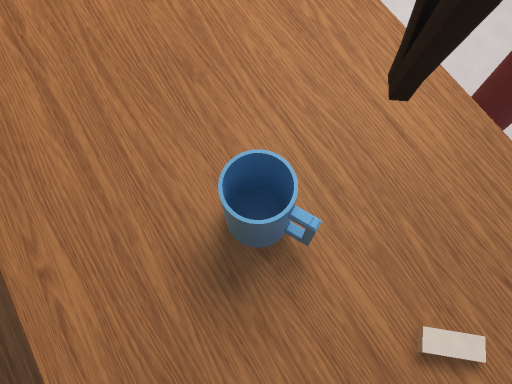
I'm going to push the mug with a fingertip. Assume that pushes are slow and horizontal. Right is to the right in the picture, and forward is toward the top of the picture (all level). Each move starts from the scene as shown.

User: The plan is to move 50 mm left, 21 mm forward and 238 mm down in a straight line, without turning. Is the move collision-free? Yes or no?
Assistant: No

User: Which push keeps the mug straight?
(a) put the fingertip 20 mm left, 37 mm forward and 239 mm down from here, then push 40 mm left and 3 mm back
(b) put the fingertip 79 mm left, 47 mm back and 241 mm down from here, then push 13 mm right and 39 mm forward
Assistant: (b)

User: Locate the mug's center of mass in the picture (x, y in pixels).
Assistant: (263, 207)

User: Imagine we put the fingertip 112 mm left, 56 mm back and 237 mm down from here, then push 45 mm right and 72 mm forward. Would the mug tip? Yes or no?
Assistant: No
